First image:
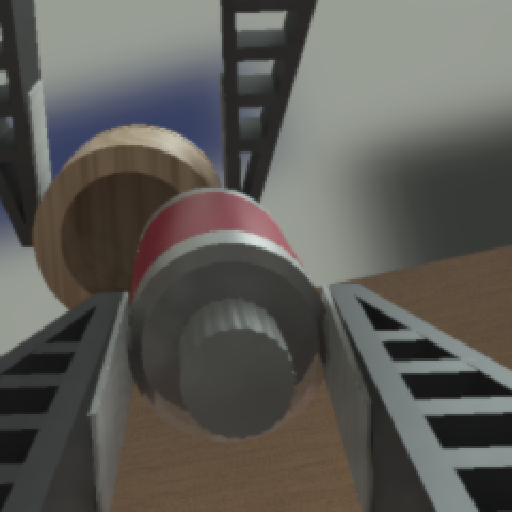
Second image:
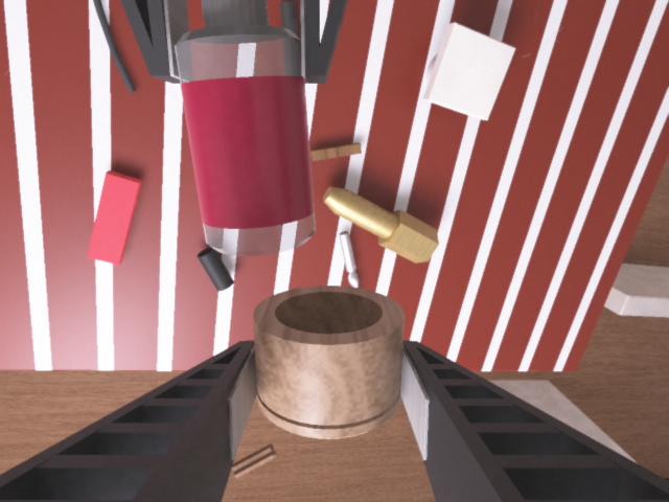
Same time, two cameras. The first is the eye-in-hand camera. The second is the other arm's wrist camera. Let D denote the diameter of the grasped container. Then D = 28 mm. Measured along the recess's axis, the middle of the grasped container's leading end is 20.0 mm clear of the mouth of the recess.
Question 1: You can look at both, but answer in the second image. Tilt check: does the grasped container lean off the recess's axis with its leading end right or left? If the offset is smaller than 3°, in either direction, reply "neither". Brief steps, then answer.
Leading end at (262, 241)
50 mm back along its center line: (237, 25)
If it were straight, that would be at (253, 27)
The difference has a component of 14.8 px left
At about 4.5 px/mm, that's 14.8 / 4.5 = 3.3 mm
Its back end leans asin(3.3 / 50) = 4° that way, so its leading end points right
=> Right

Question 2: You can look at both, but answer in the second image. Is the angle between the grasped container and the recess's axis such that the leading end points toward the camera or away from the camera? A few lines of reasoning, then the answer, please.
If it were straight, the grasped container would be seen about 77° from end-on
It's seen about 74° from end-on
Its back end leans 77 - 74 = 3° toward the camera, so its leading end points away from the camera
=> Away
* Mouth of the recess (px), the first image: (129, 239)
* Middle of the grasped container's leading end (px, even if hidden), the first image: (210, 258)
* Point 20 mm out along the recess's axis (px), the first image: (120, 271)
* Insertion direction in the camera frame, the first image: [0.01, -0.16, 0.99]
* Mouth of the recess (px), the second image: (328, 310)
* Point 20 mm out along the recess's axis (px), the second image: (328, 239)
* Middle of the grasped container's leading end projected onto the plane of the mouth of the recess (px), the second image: (265, 312)
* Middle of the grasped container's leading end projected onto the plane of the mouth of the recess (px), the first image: (210, 228)
